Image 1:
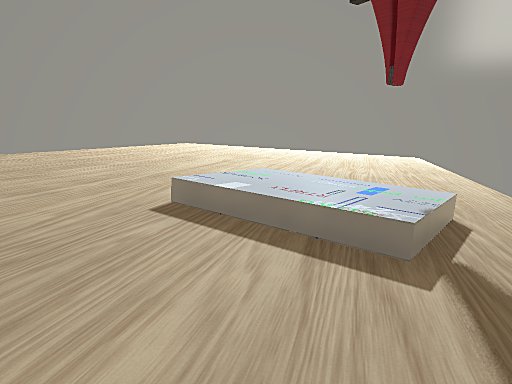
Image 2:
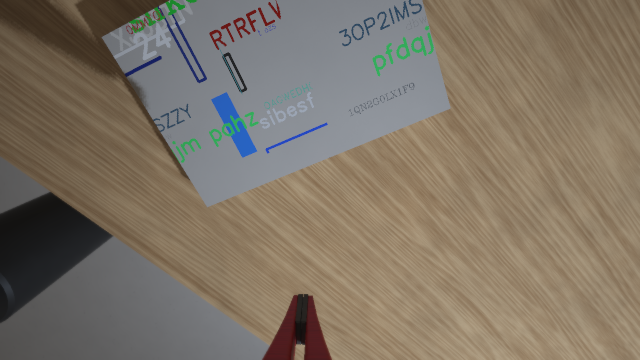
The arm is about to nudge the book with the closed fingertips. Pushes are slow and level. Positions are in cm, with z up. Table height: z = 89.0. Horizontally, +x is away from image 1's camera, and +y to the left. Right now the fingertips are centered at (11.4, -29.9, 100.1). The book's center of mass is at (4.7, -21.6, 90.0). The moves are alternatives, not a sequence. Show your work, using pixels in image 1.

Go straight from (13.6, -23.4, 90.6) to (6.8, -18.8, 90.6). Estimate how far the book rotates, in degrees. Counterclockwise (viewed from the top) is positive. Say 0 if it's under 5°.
Center of mass: (310, 197)
Path: (314, 177) to (274, 186)
Looking along the push, its line passes 3.5 cm right of the center of mass.
Pushing on the right turns it counterclockwise.
Answer: 25

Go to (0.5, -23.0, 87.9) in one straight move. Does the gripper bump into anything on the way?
Path of the gripper's tip: (394, 85) to (336, 239)
Height above the table: 11.1 cm to -1.1 cm
After 13.1 cm, a finger hits the book at (348, 190).
Answer: Yes.

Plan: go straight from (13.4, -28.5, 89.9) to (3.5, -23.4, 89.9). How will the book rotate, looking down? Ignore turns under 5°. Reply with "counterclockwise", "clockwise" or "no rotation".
Center of mass: (310, 197)
Path: (363, 186) to (334, 204)
Looking along the push, its line passes 2.1 cm left of the center of mass.
Pushing on the left turns it clockwise.
Answer: clockwise
